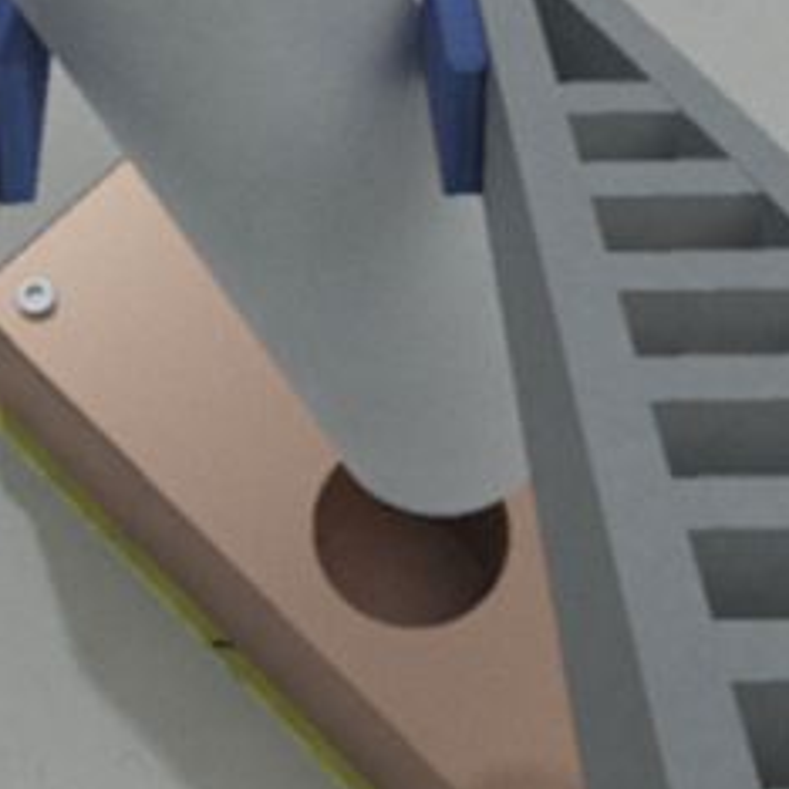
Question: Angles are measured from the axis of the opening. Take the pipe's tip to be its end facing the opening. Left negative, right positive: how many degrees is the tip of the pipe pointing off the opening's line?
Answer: 13.3°
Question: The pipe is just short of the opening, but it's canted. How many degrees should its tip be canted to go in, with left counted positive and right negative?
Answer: +13.3°
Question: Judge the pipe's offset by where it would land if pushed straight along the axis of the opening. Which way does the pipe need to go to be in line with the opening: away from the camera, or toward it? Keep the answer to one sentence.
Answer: It needs to go away from the camera.
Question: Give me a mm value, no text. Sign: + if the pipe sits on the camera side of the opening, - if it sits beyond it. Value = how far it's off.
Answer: 1.8
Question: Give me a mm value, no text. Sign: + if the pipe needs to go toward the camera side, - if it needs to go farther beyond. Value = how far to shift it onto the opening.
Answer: -1.8
